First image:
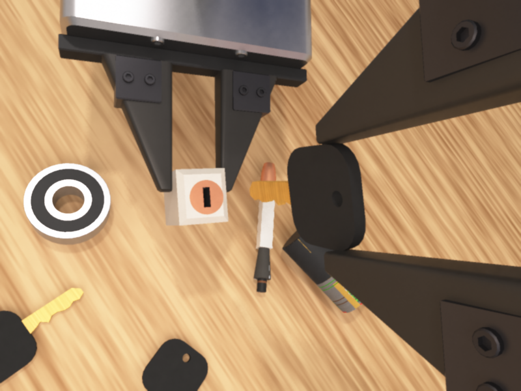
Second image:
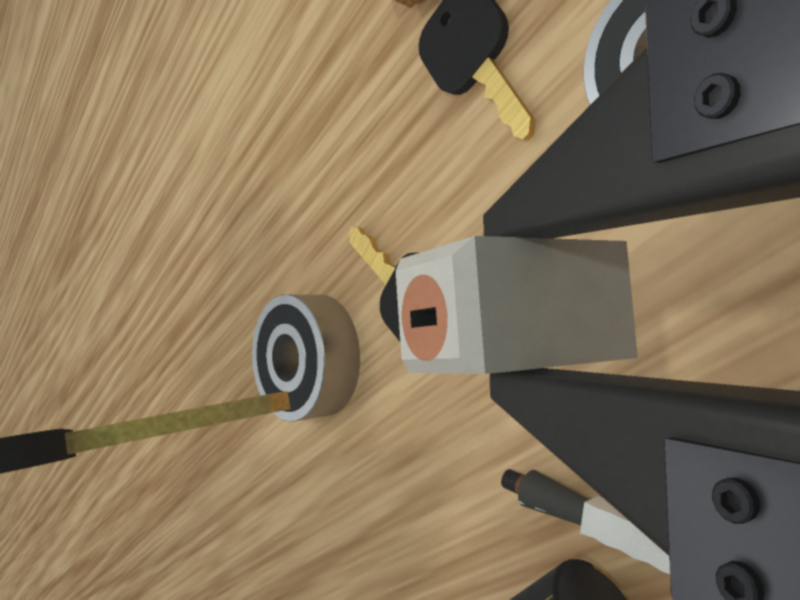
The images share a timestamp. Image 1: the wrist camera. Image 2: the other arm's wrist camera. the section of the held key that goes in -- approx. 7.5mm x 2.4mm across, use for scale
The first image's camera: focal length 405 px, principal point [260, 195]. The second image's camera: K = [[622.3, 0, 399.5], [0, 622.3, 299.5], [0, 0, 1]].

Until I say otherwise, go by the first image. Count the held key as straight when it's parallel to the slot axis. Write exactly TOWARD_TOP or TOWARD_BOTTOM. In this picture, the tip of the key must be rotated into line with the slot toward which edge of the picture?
TOWARD_BOTTOM
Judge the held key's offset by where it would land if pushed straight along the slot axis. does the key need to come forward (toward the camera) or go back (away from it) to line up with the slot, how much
forward, 10 mm
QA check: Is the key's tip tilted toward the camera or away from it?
The tip is tilted 4° toward the camera.
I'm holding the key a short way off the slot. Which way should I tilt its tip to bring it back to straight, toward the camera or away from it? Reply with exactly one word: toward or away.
away
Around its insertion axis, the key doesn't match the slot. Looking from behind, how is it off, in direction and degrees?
Counter-clockwise by 7°
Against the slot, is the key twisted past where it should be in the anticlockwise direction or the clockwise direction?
anticlockwise
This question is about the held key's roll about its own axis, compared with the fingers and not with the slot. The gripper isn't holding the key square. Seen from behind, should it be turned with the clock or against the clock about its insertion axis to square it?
It should be turned with the clock.
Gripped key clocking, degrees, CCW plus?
+7°
